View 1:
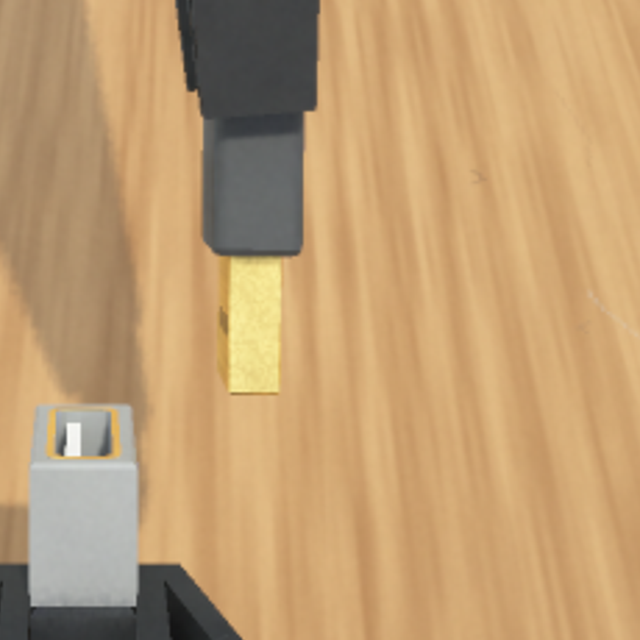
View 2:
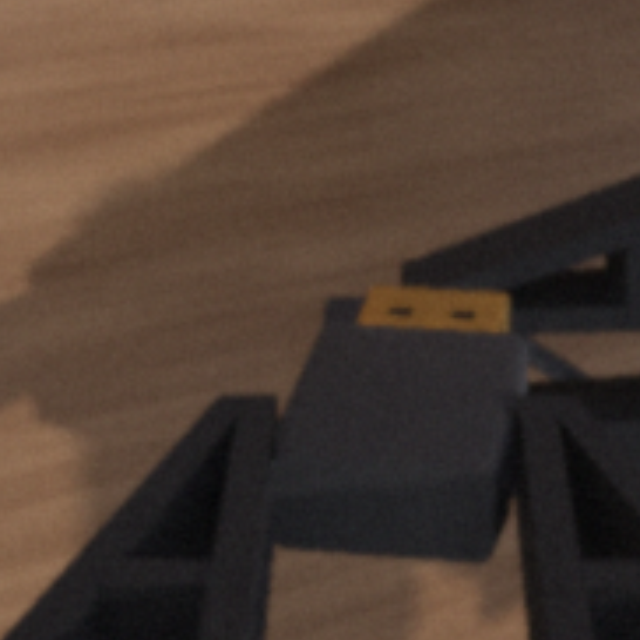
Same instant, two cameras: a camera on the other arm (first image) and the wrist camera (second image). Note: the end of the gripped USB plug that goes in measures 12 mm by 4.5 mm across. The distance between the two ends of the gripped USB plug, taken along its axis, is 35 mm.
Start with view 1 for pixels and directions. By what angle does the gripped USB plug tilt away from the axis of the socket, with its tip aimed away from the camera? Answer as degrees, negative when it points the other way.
-7
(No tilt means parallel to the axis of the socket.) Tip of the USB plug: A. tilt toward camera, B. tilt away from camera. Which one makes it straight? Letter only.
B
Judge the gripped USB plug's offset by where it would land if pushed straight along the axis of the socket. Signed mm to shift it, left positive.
14.7 mm
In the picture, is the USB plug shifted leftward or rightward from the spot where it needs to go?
It's shifted rightward.
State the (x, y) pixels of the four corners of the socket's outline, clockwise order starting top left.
(56, 410), (110, 410), (113, 456), (53, 456)
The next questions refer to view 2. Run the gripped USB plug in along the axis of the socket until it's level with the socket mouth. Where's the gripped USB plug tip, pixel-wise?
(437, 289)
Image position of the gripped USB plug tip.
(439, 313)
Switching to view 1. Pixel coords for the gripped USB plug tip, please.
(247, 383)
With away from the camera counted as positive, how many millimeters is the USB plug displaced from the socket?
-2.0 mm
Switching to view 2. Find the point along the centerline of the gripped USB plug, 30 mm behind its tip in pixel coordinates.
(392, 472)
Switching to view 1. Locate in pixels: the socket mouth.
(83, 432)
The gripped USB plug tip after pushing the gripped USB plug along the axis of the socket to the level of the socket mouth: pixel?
(246, 442)
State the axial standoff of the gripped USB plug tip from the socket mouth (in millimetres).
5.5 mm
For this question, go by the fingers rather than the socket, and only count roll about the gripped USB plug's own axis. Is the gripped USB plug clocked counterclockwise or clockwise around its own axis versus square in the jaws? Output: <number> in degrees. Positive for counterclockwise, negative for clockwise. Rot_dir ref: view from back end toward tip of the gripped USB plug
0
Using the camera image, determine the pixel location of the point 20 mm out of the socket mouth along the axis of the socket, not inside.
(83, 217)
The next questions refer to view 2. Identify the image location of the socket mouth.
(407, 443)
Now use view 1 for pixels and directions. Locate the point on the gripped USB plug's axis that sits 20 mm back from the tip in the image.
(250, 159)
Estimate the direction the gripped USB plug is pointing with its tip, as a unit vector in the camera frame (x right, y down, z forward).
[-0.01, 1.00, 0.02]
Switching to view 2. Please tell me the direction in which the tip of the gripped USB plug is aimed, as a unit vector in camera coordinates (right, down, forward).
[0.13, -0.14, 0.98]
